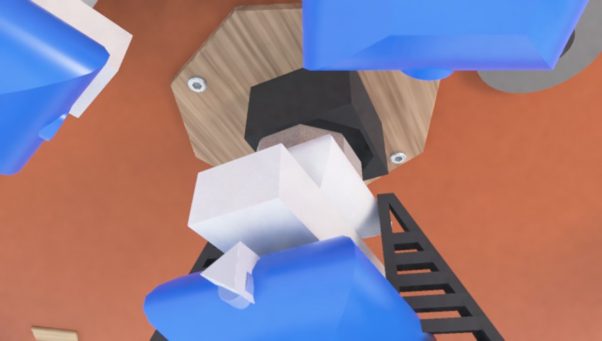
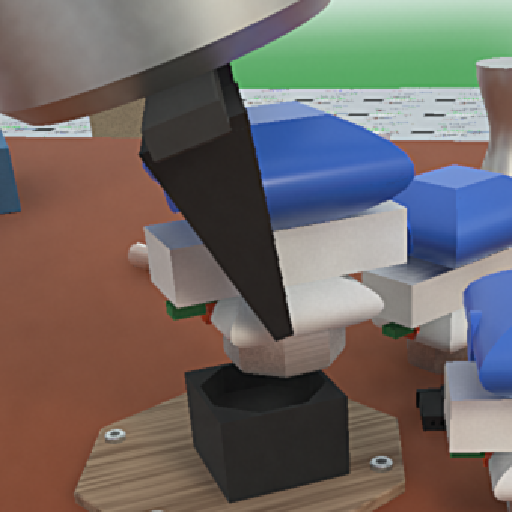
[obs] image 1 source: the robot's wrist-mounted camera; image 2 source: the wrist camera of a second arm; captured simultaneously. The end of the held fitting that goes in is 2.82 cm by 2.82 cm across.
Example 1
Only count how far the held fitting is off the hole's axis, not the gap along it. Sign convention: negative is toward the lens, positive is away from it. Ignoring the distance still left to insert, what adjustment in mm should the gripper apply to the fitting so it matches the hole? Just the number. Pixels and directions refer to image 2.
-3.4
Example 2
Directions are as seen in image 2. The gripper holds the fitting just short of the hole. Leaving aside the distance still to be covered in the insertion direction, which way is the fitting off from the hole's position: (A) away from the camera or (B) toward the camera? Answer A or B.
A
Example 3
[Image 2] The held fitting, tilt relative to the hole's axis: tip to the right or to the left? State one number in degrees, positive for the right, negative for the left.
0.0
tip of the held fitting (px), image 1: (305, 161)
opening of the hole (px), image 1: (319, 157)
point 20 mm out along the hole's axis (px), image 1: (320, 213)
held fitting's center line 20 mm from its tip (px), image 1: (304, 222)
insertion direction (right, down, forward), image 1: [0.02, -0.78, 0.63]
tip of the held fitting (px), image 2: (285, 353)
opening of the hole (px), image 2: (263, 383)
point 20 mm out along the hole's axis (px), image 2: (257, 308)
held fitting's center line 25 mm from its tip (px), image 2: (278, 256)
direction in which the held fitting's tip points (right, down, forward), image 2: [0.04, 0.85, 0.52]
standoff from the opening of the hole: 6.3 mm
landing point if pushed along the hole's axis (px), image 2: (287, 376)
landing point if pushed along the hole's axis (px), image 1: (305, 144)
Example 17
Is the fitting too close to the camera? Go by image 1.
Yes.
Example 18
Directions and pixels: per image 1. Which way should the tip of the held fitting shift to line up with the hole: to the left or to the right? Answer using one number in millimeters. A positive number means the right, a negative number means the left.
4.0
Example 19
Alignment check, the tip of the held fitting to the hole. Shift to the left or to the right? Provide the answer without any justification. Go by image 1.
right
